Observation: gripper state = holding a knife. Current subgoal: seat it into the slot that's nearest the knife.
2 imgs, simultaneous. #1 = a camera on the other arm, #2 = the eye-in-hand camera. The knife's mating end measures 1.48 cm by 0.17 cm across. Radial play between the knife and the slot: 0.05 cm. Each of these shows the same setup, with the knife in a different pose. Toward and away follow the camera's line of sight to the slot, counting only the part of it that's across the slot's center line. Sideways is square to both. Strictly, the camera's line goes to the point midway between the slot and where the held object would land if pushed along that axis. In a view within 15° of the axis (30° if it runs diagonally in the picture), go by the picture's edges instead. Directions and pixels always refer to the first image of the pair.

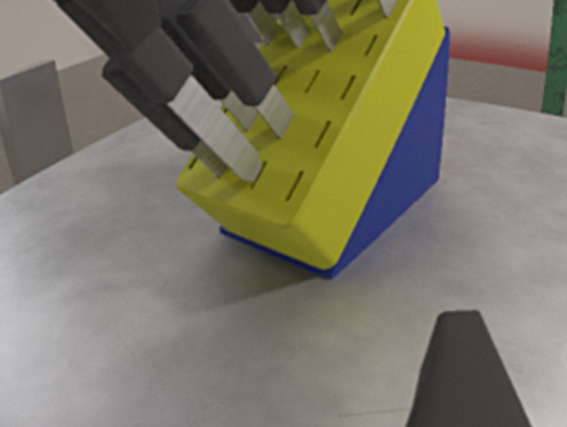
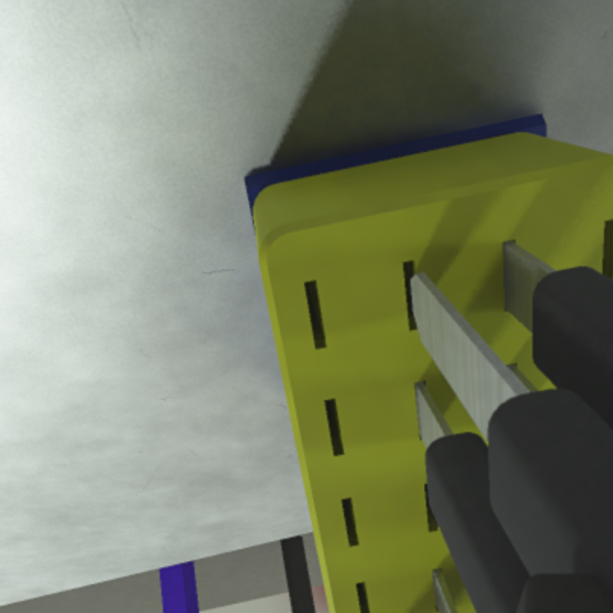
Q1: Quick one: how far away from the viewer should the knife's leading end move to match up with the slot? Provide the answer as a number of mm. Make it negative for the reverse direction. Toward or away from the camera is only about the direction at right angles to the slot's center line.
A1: -0.4

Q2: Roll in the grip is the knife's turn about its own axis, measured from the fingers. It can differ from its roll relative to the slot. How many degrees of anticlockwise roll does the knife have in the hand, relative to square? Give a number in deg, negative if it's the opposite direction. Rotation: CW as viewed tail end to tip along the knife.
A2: 10.9

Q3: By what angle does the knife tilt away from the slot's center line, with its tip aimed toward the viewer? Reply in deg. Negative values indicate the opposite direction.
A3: 0.0

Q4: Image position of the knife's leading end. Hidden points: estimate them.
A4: (257, 174)

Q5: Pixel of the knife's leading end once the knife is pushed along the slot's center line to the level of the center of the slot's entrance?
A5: (257, 174)

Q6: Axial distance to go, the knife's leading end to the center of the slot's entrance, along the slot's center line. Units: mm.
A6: 0.2 mm

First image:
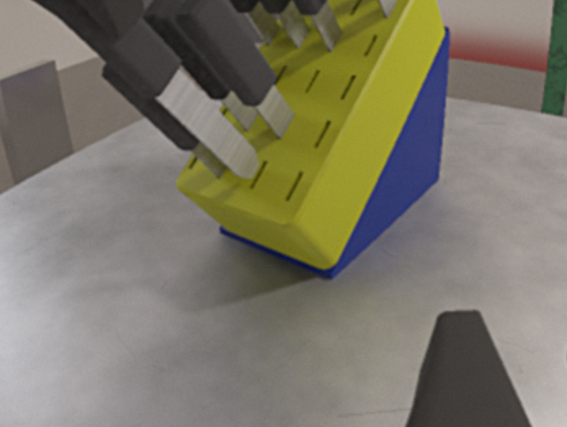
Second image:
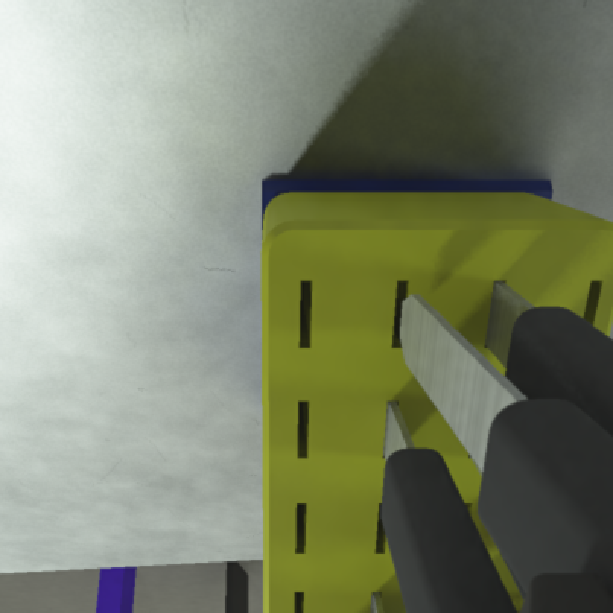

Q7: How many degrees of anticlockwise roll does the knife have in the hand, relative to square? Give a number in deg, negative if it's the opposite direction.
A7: 0.0

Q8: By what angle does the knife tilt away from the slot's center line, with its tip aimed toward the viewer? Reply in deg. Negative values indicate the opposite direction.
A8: 3.5

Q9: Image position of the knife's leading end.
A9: (254, 171)

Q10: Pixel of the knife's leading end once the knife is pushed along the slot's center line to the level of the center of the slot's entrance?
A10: (257, 175)

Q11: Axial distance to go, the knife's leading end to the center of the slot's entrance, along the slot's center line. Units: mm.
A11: 3.1 mm
